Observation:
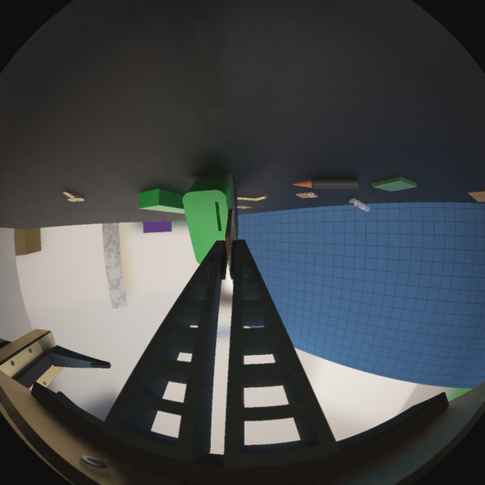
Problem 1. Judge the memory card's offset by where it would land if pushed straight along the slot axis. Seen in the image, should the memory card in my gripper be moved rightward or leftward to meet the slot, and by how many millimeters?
Leftward, 10.5 mm

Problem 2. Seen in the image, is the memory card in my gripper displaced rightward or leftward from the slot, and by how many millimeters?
Rightward, 10.5 mm

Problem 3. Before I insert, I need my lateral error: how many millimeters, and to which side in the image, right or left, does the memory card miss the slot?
10.5 mm, right

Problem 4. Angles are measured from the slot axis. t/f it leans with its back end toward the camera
true

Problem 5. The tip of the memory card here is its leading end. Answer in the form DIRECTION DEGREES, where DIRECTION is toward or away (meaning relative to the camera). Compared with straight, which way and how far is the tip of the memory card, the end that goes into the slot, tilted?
away 2.3

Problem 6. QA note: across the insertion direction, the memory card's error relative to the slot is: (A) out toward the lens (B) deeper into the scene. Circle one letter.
A

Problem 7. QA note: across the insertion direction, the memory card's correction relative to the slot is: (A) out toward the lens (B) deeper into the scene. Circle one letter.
B

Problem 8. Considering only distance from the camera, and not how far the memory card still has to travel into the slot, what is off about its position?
It is too close to the camera
